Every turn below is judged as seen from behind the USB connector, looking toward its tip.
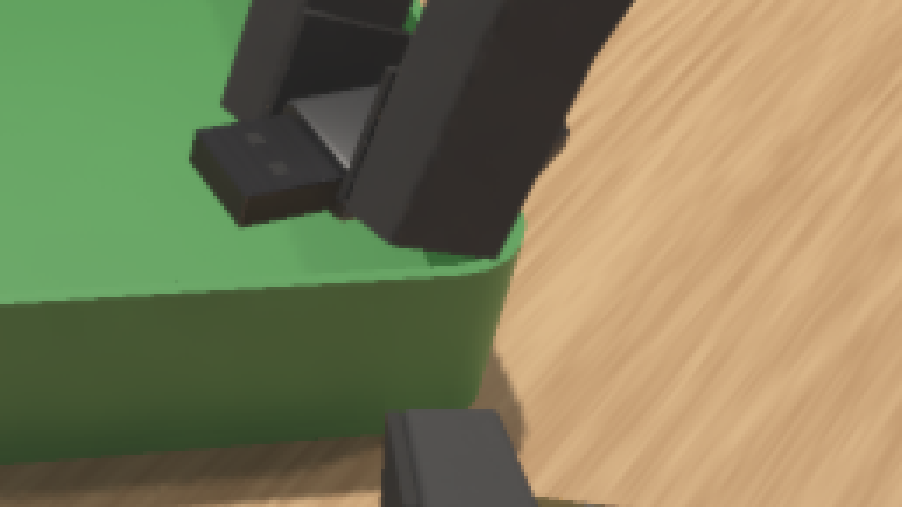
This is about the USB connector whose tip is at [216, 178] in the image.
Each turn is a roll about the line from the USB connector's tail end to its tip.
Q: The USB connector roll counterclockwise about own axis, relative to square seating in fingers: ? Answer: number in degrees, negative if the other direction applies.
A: 13
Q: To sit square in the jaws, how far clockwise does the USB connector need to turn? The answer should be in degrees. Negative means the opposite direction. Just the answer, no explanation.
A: 13
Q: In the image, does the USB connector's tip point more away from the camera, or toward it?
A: Toward
